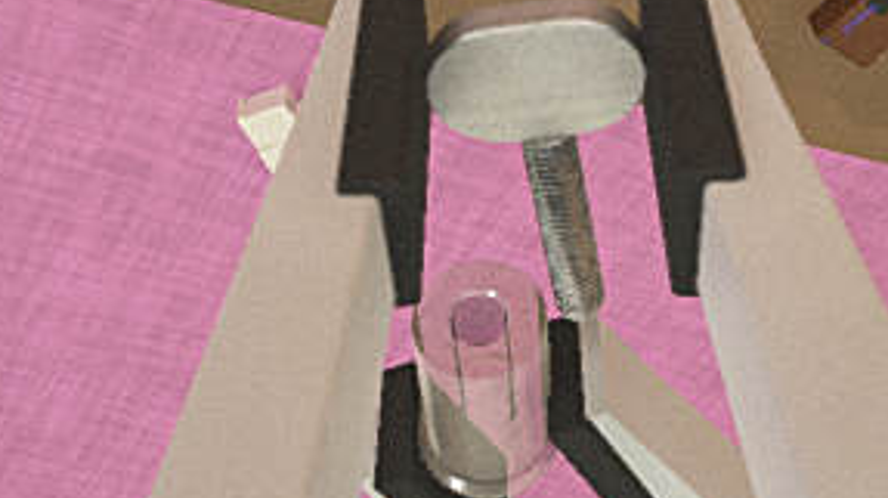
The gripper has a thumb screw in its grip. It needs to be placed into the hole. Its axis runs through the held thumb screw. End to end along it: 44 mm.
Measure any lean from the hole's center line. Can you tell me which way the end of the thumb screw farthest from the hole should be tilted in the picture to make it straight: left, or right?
Right
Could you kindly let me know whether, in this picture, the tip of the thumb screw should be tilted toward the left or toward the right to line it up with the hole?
The tip should be tilted toward the left.
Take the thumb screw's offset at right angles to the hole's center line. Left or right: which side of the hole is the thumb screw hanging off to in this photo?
right
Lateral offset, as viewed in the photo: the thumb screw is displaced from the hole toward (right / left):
Right
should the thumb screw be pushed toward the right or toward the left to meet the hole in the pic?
toward the left
